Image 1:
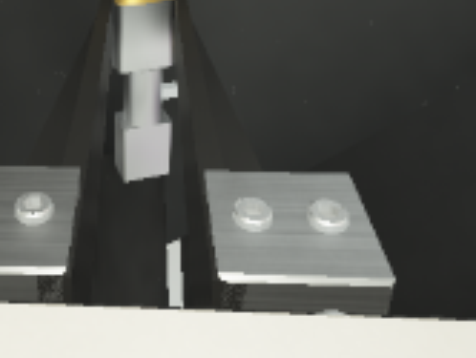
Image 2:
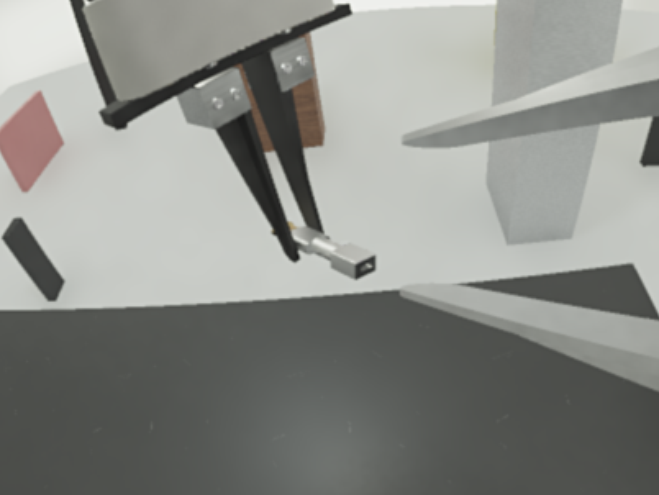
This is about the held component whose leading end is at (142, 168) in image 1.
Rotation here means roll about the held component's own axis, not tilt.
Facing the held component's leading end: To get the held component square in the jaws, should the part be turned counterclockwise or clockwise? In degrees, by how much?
Counterclockwise, 18 degrees
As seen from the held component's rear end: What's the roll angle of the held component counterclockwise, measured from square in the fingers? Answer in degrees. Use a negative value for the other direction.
18
